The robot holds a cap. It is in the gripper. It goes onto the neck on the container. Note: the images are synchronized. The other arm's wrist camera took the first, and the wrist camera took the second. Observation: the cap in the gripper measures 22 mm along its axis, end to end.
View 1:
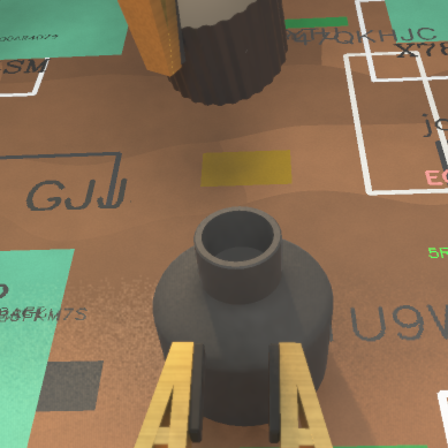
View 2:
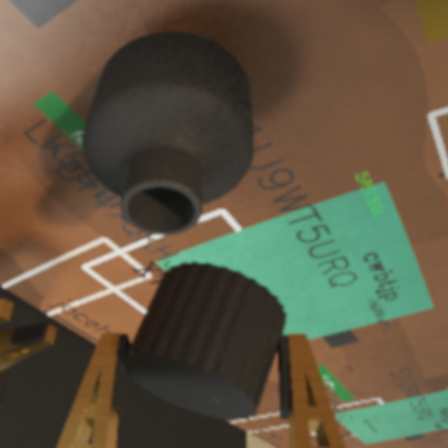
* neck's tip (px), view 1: [237, 235]
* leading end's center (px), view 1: [225, 54]
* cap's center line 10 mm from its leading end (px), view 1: [216, 19]
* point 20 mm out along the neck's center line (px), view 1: [232, 174]
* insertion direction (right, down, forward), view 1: [0.05, 0.58, 0.81]
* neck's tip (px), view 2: [161, 210]
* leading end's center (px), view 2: [223, 302]
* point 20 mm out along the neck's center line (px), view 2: [155, 266]
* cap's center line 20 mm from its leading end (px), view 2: [192, 381]
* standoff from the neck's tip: 38.4 mm
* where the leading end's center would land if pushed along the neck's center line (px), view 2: [223, 182]
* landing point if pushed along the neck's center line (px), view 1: [235, 183]
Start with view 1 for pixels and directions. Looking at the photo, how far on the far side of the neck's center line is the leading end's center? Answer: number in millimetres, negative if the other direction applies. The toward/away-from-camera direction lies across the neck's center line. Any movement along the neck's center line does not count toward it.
21.2
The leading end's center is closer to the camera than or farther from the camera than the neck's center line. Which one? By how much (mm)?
farther, 21.2 mm
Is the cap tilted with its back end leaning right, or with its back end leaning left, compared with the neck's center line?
left
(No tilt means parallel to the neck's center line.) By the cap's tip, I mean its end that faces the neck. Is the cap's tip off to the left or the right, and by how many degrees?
The right, 8°
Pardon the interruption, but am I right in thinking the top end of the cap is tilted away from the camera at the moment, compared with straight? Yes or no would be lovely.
No
